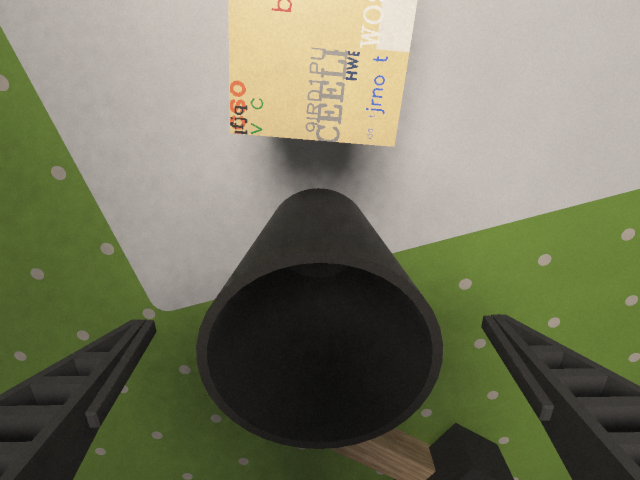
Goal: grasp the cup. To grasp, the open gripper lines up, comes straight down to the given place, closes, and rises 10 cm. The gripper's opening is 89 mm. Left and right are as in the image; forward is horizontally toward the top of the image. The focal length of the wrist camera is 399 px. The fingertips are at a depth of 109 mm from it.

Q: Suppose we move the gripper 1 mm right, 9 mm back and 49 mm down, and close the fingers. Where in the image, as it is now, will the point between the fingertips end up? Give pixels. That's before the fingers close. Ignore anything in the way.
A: (319, 269)

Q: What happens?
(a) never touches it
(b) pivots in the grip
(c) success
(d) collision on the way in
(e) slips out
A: c

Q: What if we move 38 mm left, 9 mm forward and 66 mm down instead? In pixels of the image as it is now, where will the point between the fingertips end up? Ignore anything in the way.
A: (226, 210)

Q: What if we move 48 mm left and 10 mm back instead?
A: (147, 352)

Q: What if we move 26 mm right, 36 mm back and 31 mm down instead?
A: (386, 352)

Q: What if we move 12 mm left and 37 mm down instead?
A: (284, 262)
